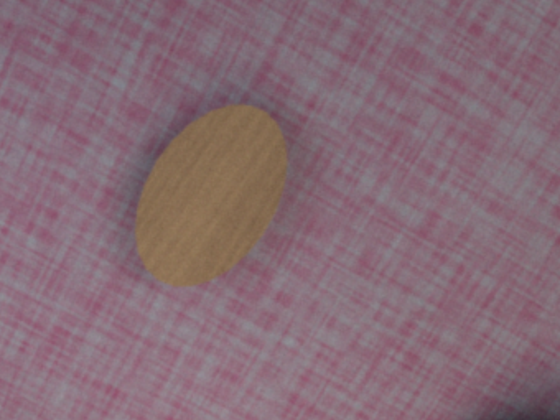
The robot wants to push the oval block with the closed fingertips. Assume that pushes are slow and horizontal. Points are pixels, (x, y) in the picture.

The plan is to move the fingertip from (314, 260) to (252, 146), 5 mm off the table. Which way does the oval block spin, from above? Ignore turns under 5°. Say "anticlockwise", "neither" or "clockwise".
anticlockwise
